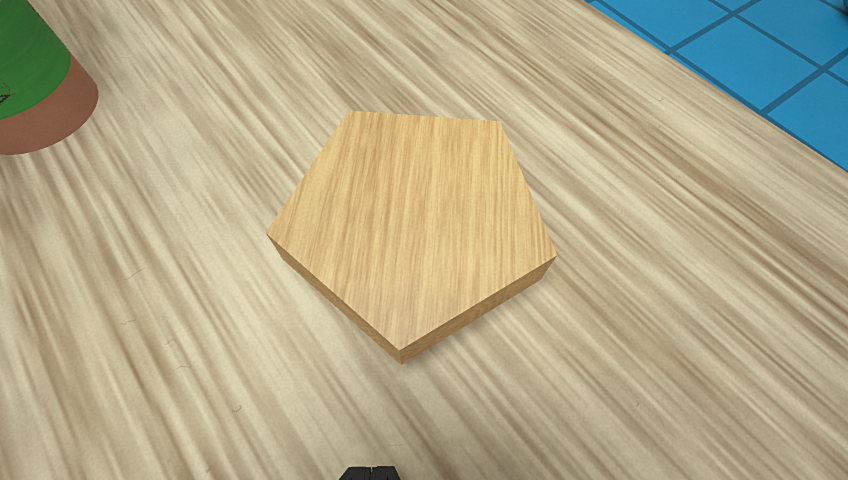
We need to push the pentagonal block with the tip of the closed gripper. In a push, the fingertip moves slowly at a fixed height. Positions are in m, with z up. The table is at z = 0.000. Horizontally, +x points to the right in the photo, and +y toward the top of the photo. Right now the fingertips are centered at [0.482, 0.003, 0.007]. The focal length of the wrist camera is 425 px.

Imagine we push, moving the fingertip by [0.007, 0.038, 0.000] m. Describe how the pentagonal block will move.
It slides along with almost no turn.
